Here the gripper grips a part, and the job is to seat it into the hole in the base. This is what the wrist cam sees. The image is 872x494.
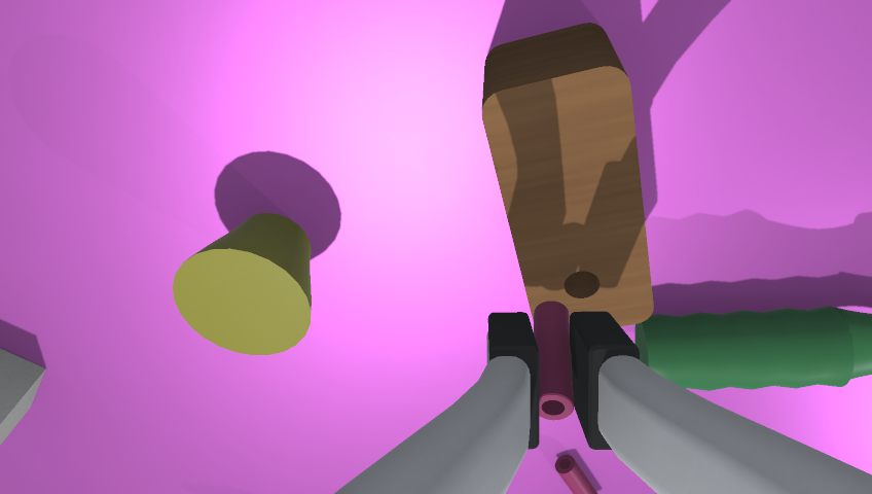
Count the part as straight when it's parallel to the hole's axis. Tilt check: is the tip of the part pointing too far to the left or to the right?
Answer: right
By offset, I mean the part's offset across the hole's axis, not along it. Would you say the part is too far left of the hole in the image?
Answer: Yes
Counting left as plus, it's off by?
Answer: 6.8 mm
